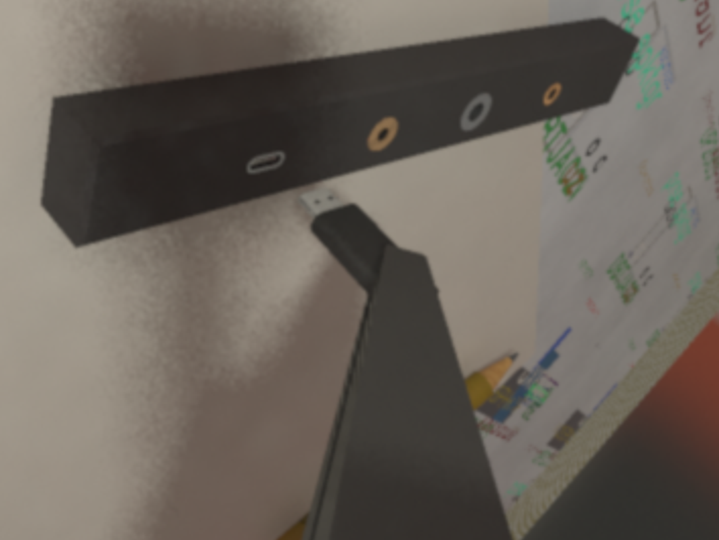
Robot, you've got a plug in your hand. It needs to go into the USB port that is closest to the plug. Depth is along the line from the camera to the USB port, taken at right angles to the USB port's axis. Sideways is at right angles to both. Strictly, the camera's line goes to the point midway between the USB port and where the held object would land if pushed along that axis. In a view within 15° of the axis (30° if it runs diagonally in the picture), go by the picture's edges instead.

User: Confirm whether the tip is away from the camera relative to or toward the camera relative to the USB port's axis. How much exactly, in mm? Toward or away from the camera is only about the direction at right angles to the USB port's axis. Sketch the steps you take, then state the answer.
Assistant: Tip at [312, 194], USB port at [265, 162]
Gap along the axis ≈ 13.0 mm
Pushed straight in, it lands at [274, 159]
Its miss has a component of 4.7 px away from the camera
Scale that way ≈ 2.76 px/mm
Offset = 4.7 / 2.76 = 1.7 mm
Final answer: away, 1.7 mm
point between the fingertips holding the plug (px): [396, 271]
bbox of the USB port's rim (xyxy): [249, 154, 281, 170]
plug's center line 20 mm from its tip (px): [373, 259]
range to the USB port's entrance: 19.1 cm
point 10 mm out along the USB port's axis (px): [294, 188]
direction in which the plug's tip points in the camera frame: [-0.61, -0.63, 0.48]
